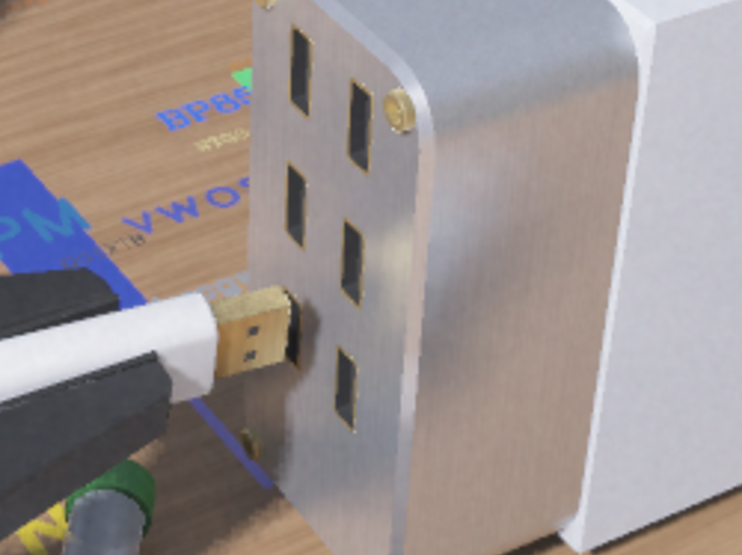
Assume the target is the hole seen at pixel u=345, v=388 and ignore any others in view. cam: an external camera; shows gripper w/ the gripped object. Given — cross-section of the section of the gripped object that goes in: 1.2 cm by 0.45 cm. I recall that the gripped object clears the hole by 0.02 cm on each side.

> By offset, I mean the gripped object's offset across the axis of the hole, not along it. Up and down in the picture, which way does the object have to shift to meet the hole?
Down
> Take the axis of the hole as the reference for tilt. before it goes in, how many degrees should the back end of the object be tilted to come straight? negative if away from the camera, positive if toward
+4°
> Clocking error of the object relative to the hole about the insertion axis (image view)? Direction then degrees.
CW 9 deg
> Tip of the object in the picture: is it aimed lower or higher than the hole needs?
lower
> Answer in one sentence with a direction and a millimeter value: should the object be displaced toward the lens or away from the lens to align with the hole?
It should be displaced 4 mm away from the lens.
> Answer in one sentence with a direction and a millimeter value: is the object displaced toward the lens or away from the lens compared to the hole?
It is displaced 4 mm toward the lens.
